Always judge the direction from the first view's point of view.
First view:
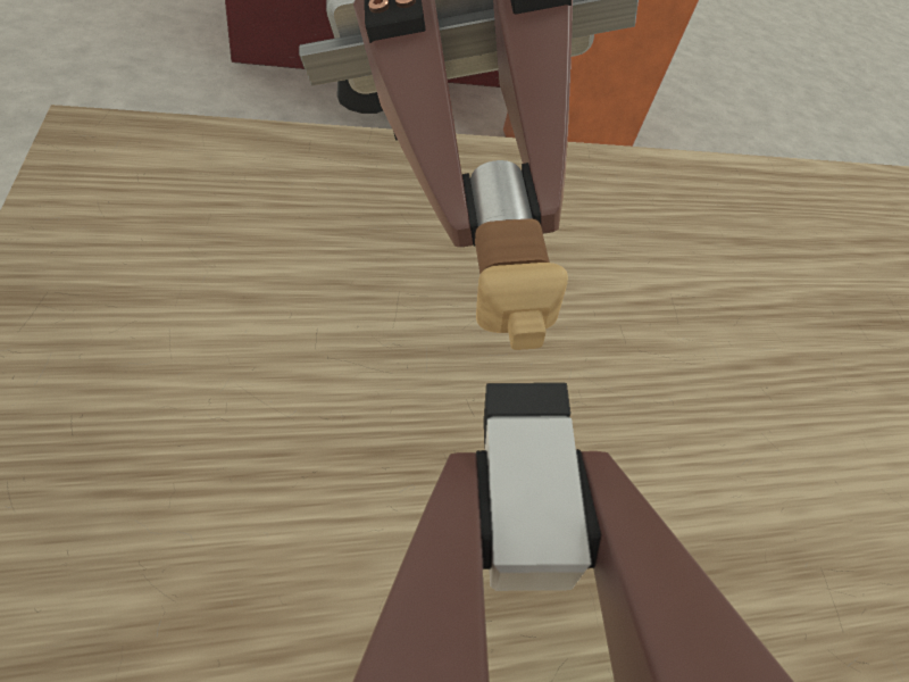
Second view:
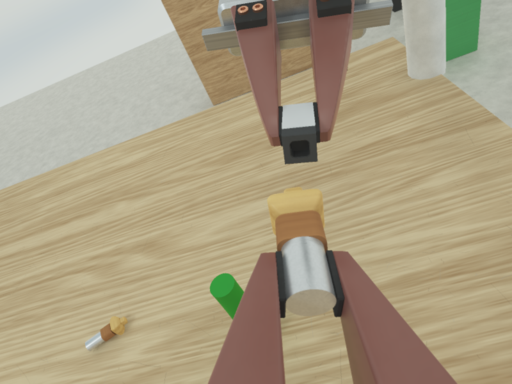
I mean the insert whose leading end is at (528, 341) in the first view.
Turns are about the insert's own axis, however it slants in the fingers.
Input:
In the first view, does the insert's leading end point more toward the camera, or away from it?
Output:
Toward

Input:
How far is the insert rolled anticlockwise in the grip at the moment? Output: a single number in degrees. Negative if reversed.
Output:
-8
